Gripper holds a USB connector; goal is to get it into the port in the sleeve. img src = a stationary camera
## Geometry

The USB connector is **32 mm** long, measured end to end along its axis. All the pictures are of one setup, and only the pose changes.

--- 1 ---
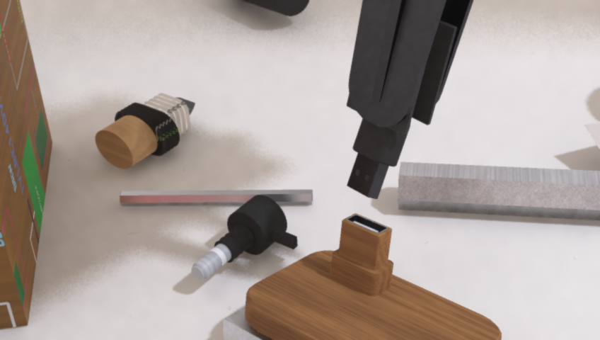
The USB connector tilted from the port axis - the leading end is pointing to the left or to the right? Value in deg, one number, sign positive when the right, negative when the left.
-12
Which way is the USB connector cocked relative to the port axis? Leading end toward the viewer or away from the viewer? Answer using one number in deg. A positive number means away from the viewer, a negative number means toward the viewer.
-16
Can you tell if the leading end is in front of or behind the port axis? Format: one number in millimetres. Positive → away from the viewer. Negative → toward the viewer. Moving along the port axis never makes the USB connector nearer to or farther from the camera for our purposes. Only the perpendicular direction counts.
3.9
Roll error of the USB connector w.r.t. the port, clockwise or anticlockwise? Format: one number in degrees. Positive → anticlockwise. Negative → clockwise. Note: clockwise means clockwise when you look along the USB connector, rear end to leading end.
-19
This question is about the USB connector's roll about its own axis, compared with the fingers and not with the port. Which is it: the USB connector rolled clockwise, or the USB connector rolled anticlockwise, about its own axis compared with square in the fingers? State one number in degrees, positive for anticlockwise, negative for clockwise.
-20
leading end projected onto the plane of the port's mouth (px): x=358, y=217

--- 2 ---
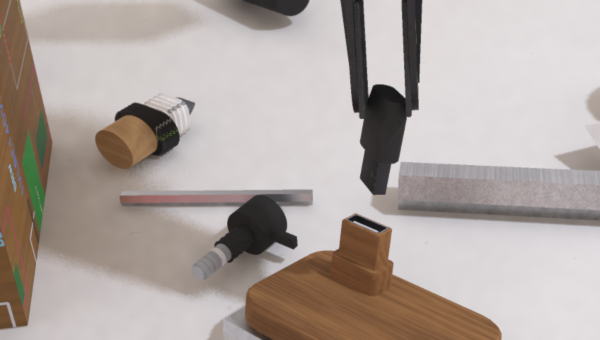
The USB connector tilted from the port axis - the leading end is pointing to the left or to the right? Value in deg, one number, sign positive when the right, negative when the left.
-3
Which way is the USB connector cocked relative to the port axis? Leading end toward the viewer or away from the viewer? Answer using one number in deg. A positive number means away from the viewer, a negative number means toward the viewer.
0
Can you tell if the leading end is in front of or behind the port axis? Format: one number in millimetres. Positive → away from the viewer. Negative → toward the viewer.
-3.4
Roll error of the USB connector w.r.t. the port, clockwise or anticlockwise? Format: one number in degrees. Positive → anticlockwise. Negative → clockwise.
-34
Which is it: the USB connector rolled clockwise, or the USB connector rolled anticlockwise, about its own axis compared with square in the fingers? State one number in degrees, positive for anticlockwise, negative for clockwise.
24
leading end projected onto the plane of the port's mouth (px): x=367, y=228

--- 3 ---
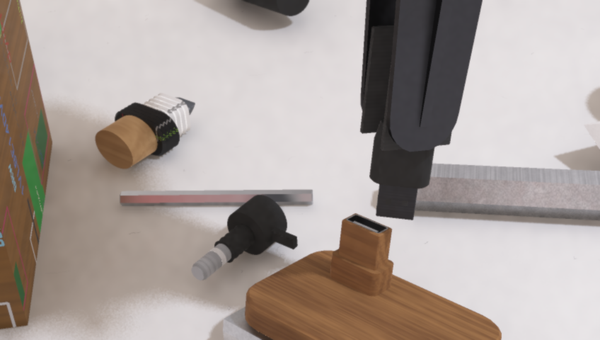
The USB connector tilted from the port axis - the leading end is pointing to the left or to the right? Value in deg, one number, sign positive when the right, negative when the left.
0
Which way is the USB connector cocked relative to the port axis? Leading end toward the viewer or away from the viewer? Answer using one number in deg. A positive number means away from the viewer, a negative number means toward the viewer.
0
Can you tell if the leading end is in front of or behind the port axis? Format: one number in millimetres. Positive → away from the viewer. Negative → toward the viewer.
-4.3
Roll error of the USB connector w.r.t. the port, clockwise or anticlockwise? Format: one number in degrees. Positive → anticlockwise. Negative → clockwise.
34
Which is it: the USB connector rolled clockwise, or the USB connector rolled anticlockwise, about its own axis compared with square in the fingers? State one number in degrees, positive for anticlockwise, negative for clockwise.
-28
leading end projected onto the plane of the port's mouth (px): x=392, y=233

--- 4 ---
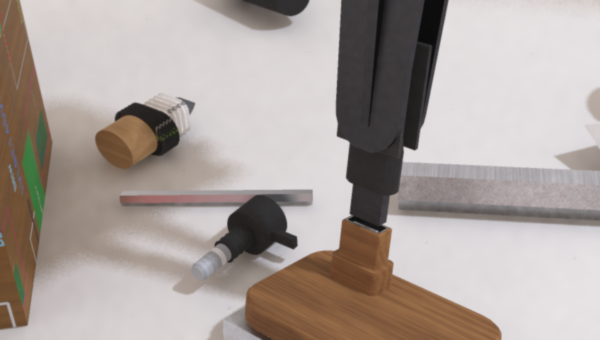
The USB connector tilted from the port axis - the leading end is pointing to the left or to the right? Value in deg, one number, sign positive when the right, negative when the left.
0
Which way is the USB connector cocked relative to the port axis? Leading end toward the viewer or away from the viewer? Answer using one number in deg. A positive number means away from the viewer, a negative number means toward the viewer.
0
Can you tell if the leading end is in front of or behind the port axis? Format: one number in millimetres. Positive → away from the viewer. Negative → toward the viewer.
0.0
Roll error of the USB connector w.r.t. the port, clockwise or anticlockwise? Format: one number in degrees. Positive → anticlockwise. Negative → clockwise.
0
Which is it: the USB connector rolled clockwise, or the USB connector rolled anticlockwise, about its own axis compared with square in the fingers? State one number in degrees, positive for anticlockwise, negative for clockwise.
0
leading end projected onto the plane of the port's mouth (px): x=367, y=223

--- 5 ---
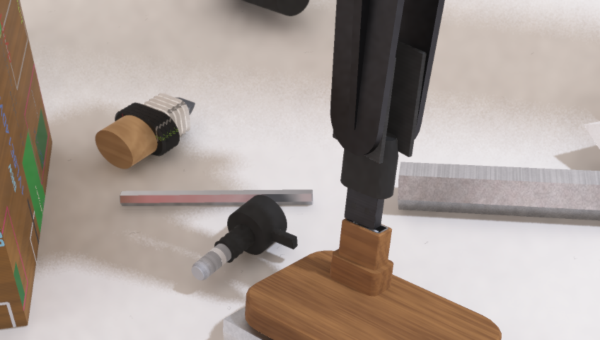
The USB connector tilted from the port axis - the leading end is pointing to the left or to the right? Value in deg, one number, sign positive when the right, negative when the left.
0
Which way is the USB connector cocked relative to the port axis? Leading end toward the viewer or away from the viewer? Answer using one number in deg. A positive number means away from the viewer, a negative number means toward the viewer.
0
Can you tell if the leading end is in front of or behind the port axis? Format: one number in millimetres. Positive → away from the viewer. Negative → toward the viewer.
0.6
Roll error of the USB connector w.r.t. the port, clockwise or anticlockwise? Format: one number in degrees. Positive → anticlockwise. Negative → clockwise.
1
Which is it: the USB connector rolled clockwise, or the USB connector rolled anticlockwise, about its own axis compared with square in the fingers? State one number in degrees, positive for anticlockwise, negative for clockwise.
16
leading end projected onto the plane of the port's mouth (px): x=362, y=222

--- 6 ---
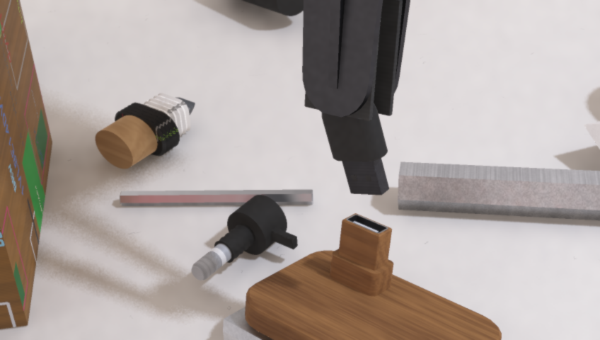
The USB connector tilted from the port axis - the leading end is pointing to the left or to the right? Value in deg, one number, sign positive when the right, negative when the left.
20
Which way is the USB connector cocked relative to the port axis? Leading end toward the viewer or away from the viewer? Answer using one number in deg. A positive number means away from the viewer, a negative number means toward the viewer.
-1
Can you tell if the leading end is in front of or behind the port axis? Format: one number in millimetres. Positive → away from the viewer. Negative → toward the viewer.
-14.8
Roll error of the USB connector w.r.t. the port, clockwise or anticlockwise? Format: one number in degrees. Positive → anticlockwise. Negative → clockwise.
1
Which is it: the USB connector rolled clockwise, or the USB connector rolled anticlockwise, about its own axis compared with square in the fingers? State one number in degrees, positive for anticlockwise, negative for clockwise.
-3
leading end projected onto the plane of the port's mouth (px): x=363, y=244

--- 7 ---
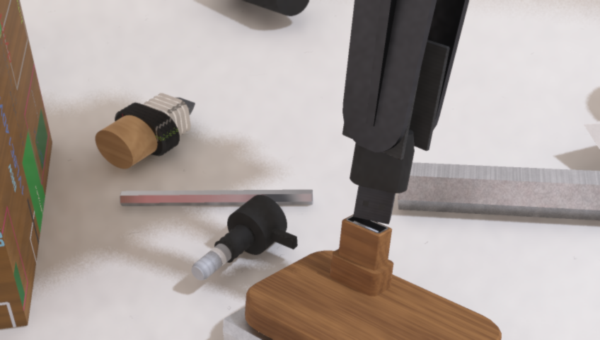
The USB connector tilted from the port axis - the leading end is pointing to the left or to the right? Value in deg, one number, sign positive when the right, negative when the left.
-3
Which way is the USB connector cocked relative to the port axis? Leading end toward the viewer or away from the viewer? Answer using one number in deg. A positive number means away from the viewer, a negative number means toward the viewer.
-2
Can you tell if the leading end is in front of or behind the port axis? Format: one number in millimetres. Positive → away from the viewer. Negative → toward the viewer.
0.7
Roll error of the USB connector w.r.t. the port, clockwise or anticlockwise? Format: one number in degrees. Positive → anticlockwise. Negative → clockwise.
26
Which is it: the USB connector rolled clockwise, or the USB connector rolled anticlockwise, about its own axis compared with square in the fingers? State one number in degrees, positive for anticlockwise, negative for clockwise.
29
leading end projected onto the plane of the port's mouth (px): x=371, y=223

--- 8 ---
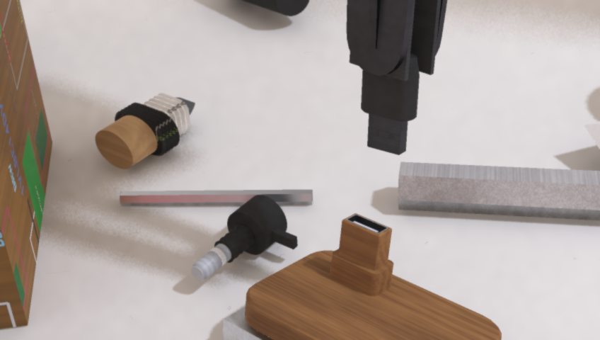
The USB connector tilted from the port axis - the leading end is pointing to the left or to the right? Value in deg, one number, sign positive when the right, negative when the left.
4
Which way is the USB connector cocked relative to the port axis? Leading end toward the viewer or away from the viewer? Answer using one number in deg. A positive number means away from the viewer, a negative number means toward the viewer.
0
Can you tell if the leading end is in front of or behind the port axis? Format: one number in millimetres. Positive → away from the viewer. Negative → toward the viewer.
2.2
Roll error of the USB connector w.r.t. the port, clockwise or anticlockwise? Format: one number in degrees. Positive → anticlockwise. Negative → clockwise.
3
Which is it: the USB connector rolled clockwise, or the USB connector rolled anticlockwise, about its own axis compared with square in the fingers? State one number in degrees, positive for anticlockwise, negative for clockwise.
13
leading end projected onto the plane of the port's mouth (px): x=377, y=222
